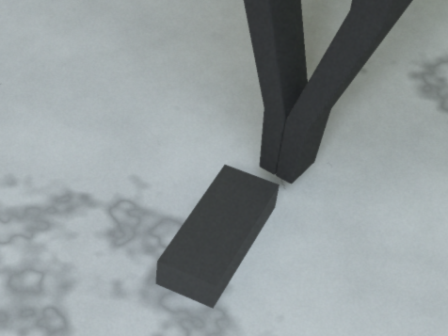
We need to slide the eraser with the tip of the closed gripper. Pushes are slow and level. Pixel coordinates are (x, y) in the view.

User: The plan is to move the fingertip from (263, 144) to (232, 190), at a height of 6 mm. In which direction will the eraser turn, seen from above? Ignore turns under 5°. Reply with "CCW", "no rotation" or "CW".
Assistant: no rotation
